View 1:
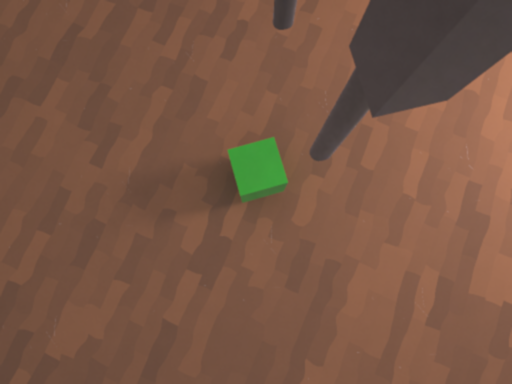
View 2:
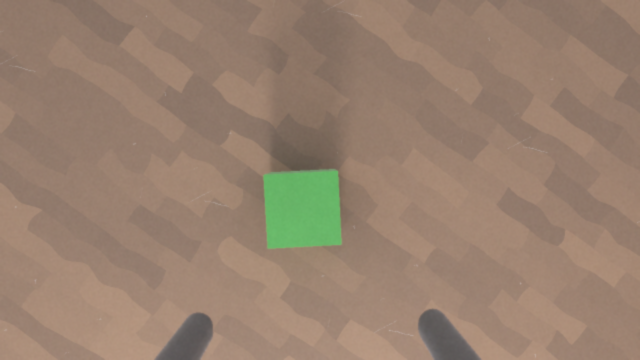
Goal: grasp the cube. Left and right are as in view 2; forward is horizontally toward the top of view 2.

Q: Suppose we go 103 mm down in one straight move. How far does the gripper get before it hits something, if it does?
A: All the way
